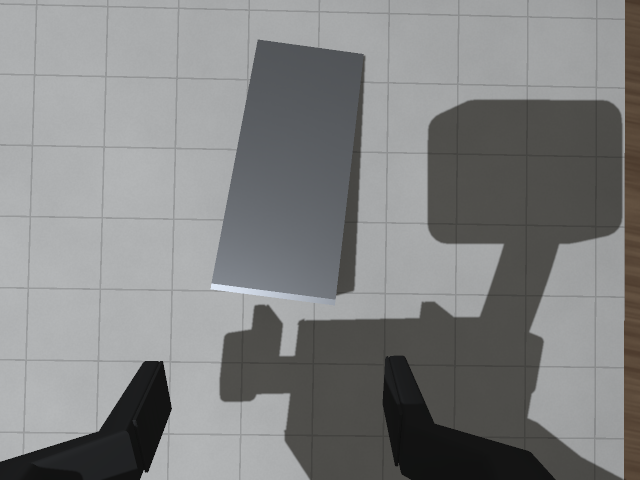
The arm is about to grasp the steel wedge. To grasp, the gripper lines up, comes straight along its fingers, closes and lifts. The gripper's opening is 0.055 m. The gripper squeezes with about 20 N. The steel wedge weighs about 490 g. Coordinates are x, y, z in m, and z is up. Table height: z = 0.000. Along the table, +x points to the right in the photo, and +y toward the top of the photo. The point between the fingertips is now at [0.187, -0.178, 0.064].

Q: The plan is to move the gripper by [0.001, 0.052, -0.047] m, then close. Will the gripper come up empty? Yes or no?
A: No
